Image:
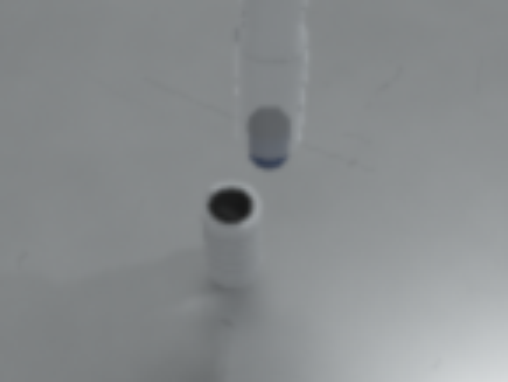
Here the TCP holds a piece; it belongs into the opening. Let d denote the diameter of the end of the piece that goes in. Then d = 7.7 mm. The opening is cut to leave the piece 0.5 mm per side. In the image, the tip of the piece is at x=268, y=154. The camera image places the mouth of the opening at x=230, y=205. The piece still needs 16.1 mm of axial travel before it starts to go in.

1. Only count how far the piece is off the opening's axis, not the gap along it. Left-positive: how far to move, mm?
7.4 mm
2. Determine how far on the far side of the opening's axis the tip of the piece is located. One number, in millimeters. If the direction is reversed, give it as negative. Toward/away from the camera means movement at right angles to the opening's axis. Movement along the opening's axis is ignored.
+0.2
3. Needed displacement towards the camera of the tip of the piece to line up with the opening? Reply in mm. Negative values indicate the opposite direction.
+0.2
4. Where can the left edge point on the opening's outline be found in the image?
x=209, y=205
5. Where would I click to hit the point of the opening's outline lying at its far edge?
x=231, y=188
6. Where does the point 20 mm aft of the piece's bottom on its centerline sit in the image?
x=270, y=76
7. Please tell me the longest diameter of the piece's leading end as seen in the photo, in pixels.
41
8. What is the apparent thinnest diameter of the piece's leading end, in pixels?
32
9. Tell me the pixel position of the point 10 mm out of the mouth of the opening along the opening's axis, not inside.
x=229, y=175
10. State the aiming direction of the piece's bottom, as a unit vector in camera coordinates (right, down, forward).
[-0.05, 0.49, 0.87]
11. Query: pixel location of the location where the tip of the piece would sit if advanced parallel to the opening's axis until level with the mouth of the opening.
x=267, y=204
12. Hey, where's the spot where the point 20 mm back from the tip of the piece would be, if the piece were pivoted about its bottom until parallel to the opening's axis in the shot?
x=270, y=76
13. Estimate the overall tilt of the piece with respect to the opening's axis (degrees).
0
